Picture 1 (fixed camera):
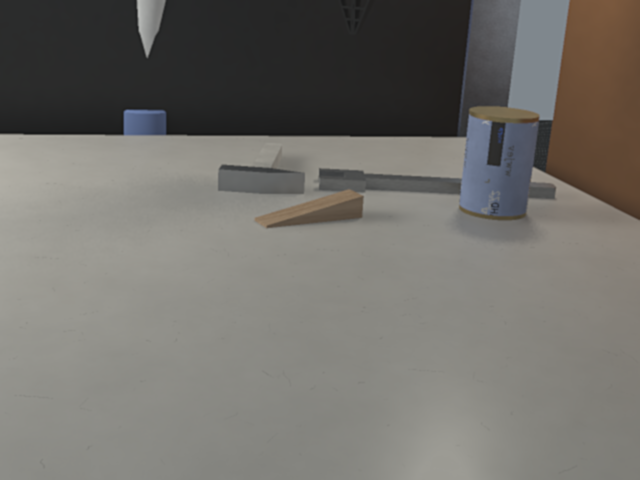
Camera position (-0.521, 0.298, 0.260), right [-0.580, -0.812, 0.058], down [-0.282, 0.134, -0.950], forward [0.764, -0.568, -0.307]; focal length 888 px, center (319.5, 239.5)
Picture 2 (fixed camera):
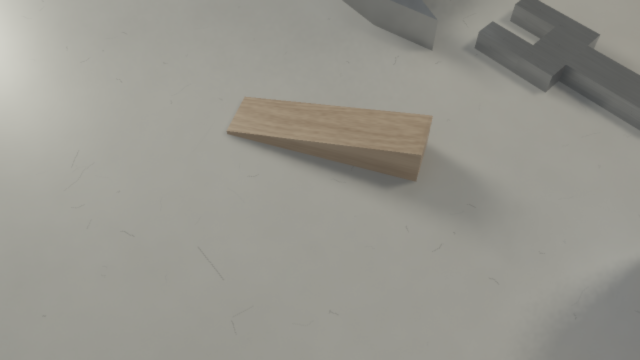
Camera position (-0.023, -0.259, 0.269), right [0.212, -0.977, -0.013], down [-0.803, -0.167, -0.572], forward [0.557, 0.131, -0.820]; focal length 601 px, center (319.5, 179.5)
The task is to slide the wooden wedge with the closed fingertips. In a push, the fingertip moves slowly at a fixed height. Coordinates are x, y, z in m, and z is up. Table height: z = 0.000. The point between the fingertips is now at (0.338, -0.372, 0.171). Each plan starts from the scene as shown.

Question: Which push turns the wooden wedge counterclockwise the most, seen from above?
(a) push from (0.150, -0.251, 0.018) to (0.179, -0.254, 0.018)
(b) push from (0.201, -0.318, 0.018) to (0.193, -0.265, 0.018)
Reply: (a)

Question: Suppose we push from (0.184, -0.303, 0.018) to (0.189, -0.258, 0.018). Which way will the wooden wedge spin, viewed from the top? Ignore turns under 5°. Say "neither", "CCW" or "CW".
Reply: neither

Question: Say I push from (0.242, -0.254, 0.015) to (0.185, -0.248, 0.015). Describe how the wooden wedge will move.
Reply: It slides, and turns clockwise by about 20° (seen from above).

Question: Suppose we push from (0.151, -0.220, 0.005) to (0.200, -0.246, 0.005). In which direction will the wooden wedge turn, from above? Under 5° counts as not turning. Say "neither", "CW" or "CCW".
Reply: CCW

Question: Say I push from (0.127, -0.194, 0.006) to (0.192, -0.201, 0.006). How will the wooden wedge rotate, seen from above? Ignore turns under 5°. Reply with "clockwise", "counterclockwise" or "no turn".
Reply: clockwise

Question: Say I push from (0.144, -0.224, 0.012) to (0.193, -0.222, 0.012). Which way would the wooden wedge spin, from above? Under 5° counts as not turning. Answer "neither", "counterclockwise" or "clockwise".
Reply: clockwise

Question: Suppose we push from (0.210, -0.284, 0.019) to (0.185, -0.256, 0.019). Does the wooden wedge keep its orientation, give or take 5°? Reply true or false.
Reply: false

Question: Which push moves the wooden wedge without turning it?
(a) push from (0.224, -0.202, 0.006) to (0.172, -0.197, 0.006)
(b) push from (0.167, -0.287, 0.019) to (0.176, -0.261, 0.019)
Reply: (b)

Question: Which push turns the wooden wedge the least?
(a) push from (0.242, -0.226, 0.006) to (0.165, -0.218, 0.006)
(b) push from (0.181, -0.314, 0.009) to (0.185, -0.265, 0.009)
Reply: (b)

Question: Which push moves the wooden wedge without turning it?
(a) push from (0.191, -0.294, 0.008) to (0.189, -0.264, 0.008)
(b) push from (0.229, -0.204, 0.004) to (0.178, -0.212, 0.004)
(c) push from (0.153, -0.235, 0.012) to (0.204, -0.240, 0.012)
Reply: (a)

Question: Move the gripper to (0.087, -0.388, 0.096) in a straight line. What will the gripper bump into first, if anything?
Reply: The can
